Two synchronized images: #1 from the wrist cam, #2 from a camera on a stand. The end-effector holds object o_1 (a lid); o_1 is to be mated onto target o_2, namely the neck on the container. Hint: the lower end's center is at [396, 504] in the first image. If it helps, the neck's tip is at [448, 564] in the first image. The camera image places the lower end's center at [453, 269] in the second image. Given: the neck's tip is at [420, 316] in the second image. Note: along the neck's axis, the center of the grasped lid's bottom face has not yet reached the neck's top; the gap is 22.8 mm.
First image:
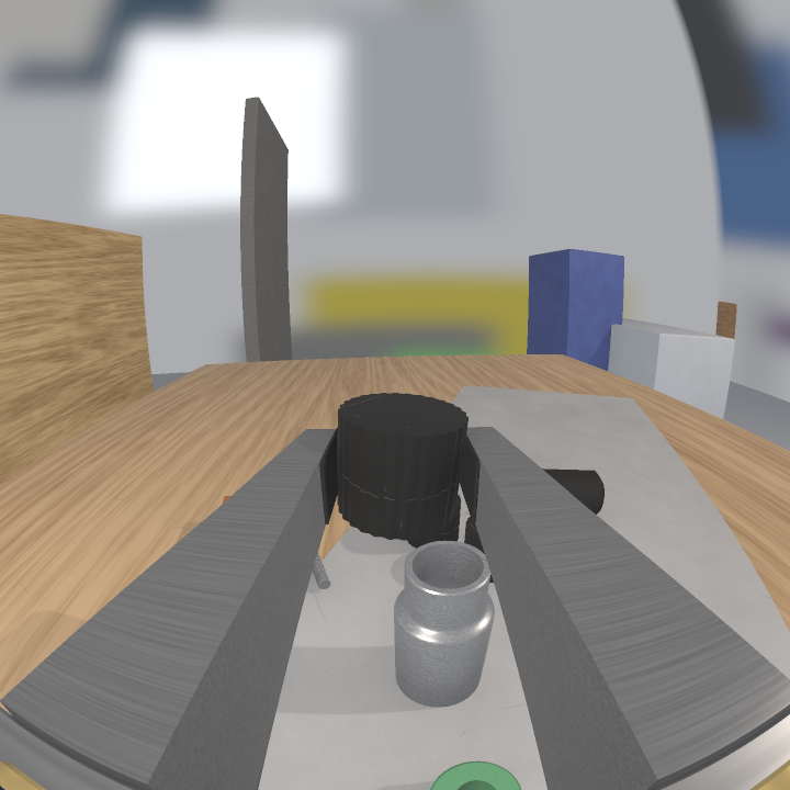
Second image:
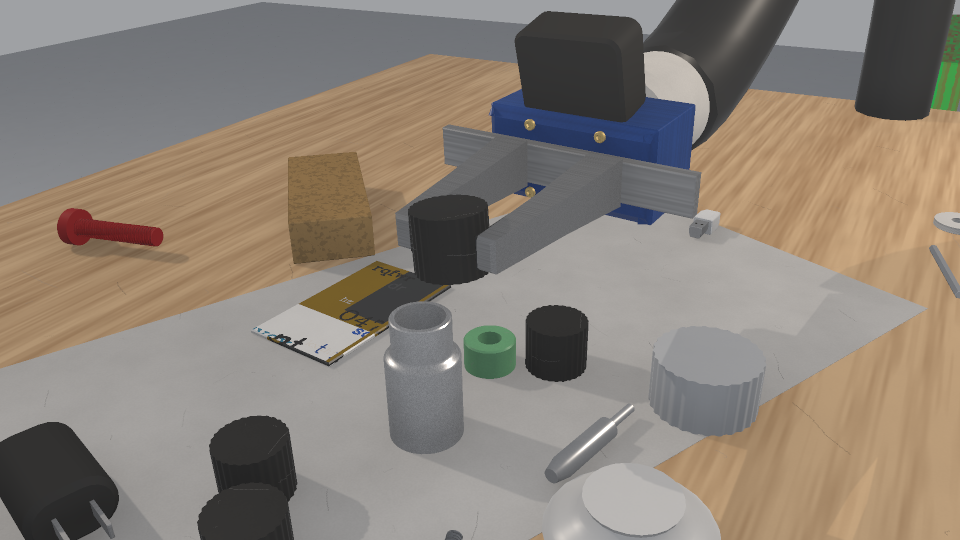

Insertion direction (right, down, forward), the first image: [0.01, 0.97, 0.26]
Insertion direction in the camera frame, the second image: [0.02, 0.89, 0.45]
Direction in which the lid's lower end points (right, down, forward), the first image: [-0.06, 0.96, 0.28]
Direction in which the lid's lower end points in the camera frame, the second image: [0.07, 0.92, 0.39]
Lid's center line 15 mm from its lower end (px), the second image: [449, 230]
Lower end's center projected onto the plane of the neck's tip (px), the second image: [455, 322]

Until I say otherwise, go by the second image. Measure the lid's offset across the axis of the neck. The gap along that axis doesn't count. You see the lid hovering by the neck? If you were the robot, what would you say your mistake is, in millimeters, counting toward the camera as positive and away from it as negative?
+6.1 mm

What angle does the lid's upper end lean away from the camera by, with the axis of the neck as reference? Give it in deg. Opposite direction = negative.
+4
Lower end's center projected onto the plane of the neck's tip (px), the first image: [397, 574]
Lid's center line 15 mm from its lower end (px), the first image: [400, 449]

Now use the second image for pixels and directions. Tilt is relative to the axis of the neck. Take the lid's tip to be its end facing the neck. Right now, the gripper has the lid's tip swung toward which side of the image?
Right
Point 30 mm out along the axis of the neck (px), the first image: [453, 470]

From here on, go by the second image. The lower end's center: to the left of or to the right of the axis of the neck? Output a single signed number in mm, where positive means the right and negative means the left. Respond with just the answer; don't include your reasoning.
+13.3

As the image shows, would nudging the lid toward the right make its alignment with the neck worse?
Yes
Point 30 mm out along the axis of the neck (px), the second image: [416, 246]

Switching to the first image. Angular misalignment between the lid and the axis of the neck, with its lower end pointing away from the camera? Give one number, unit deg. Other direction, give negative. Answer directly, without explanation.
+1

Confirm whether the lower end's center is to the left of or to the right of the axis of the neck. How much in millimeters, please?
13.9 mm left

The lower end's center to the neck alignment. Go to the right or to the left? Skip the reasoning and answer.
Right
